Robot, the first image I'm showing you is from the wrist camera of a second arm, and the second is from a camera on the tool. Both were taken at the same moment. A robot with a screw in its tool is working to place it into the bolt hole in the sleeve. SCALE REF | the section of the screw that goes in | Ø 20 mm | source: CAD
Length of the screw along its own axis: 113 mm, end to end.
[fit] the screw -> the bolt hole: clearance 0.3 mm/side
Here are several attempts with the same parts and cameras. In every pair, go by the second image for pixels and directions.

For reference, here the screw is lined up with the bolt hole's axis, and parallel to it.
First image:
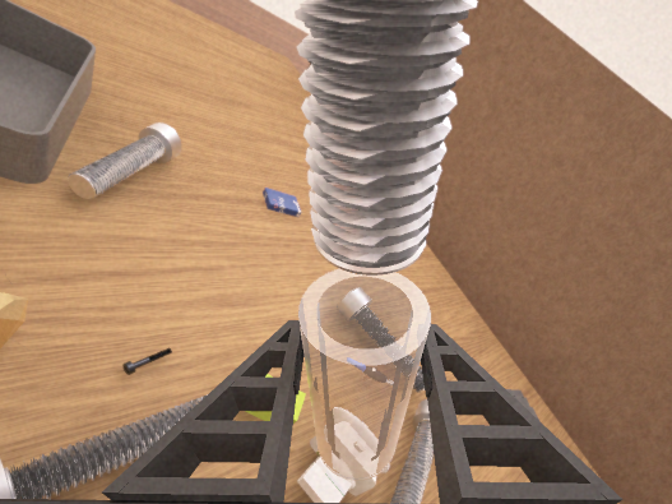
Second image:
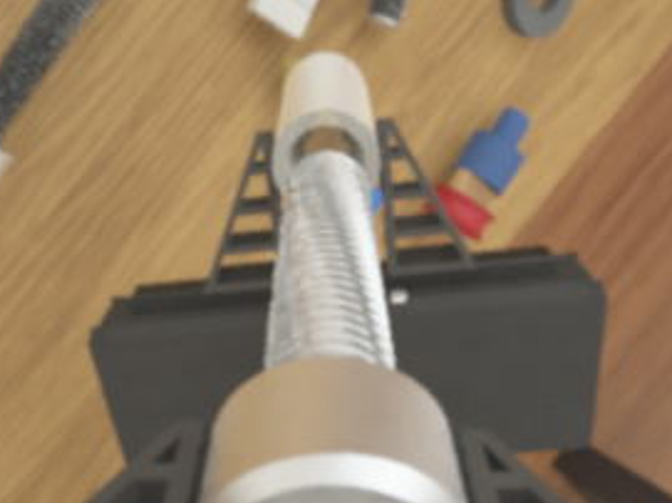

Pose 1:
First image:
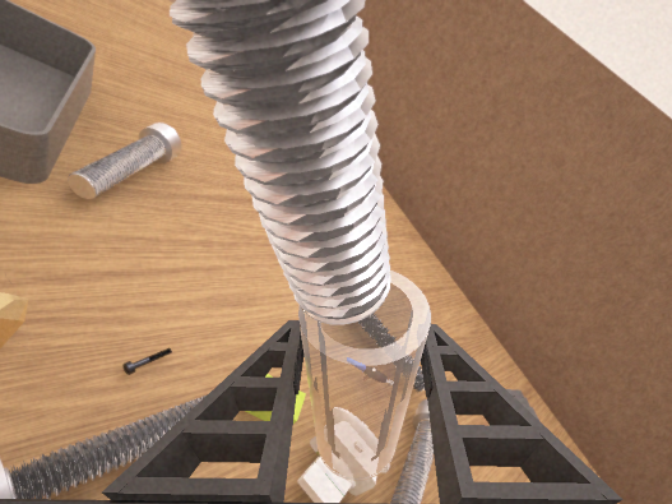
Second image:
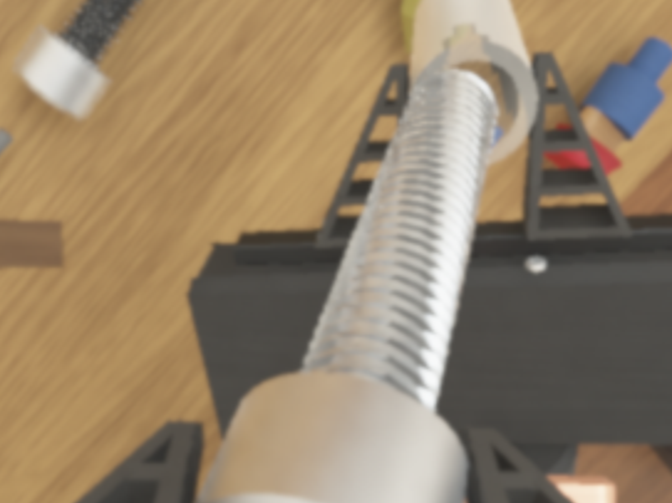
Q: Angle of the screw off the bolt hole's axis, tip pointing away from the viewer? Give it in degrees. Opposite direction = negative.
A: -5.1

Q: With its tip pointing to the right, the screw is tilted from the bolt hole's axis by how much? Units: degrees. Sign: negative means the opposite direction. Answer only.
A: 9.7

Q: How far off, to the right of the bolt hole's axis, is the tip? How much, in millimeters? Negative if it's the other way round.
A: -4.5

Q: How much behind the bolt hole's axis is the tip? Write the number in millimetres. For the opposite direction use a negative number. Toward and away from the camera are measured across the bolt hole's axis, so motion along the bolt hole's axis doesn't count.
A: -1.8

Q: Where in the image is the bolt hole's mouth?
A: (471, 108)

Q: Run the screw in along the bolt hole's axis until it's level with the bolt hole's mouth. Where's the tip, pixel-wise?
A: (450, 103)

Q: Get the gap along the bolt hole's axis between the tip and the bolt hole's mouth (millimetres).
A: 5.3

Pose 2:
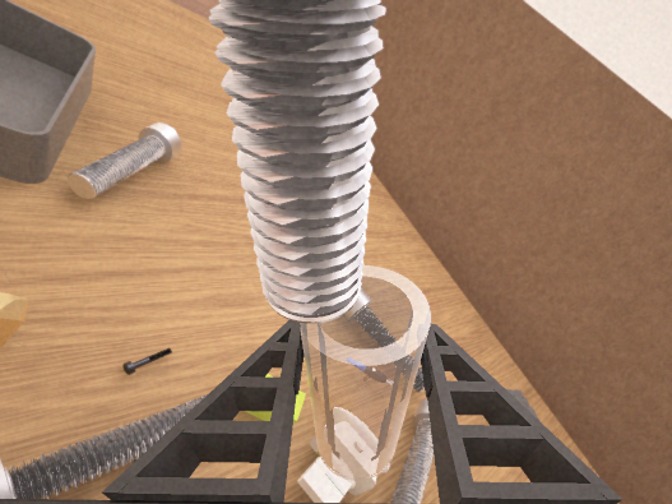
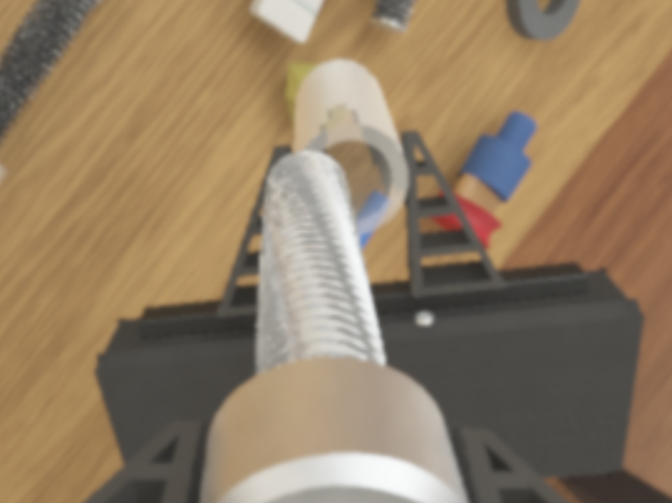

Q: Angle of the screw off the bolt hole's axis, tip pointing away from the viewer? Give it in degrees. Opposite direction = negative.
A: -0.2

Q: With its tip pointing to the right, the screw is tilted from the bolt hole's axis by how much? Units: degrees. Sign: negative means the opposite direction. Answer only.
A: -1.6

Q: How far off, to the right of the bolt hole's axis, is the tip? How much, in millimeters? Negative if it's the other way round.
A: -10.9

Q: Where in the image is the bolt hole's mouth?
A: (350, 182)

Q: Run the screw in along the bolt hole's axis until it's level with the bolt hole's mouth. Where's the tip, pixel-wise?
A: (306, 183)

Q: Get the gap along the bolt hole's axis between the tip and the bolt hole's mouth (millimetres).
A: 4.9

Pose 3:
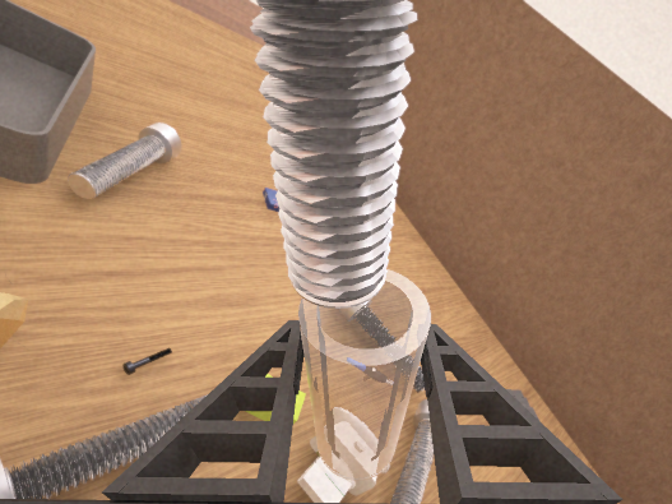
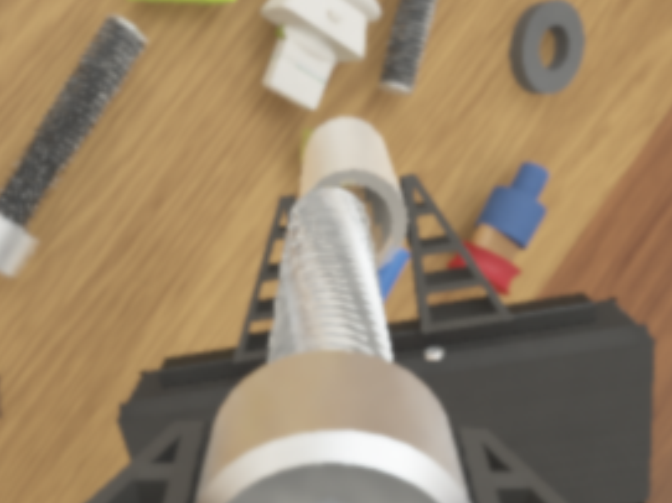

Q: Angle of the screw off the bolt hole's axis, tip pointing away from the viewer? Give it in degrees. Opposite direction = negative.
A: 0.0

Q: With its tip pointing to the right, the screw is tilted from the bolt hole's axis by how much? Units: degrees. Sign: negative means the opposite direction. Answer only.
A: 0.0

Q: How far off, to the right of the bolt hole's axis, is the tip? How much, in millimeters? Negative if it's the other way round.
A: -6.0

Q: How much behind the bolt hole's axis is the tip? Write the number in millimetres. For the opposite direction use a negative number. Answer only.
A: -2.4

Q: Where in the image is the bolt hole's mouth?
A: (352, 224)

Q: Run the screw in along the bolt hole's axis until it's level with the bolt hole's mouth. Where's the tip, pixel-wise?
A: (327, 217)

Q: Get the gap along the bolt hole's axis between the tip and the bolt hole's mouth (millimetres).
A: 7.1

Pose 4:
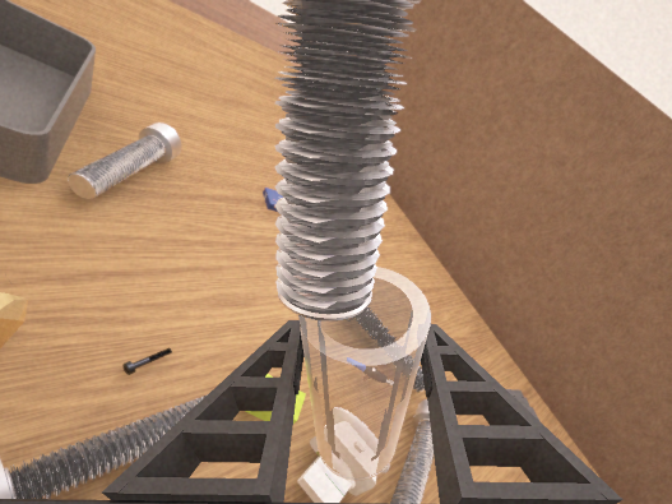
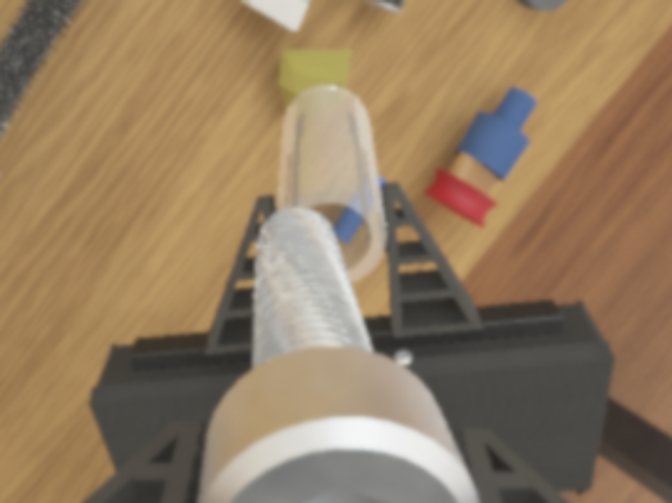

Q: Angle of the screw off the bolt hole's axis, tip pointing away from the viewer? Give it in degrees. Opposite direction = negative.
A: 14.6

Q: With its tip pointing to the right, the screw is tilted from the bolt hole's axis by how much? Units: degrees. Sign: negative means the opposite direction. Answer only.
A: -3.6

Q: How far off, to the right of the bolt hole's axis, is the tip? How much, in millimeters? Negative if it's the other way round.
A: -8.6

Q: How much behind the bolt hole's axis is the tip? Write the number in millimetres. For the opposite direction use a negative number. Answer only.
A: -0.1

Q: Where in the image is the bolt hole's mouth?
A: (330, 240)

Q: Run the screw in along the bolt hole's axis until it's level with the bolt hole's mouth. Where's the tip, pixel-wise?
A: (296, 239)

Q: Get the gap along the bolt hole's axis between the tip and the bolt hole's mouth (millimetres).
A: 3.1

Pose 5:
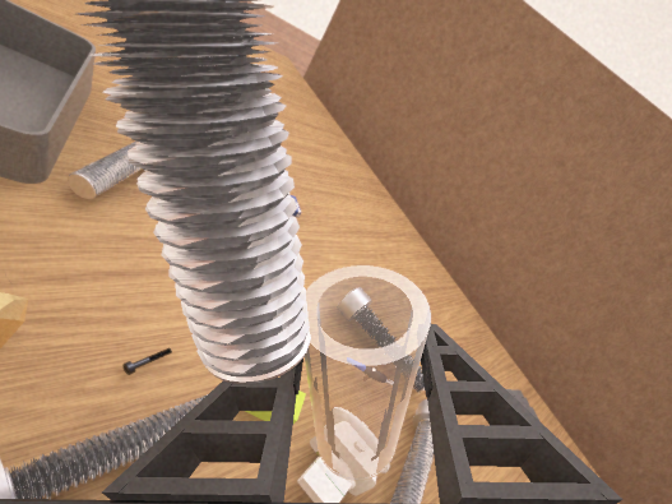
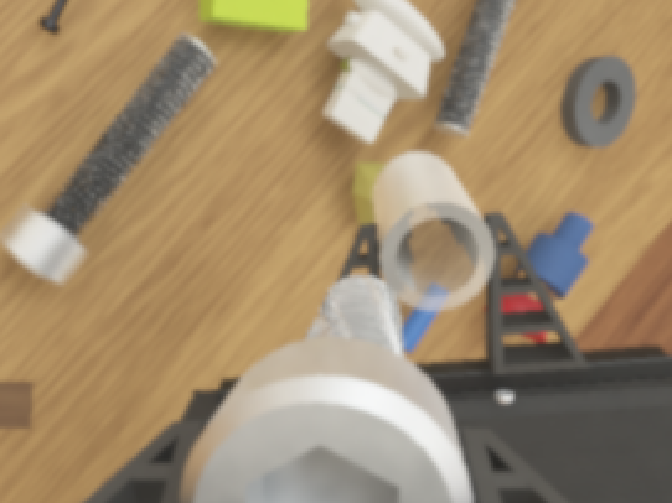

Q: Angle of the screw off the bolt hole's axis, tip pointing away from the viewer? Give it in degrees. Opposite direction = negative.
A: 11.2

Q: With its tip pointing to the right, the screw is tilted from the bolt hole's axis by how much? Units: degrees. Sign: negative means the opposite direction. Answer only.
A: 0.6

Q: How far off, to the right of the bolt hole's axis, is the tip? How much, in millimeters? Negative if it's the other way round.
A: -21.2

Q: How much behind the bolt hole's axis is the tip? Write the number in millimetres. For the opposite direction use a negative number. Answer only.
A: 9.6

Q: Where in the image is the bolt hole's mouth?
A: (437, 258)

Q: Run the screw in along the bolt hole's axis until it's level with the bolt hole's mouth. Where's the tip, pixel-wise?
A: (360, 308)

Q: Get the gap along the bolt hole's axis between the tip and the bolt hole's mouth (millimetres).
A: 2.5
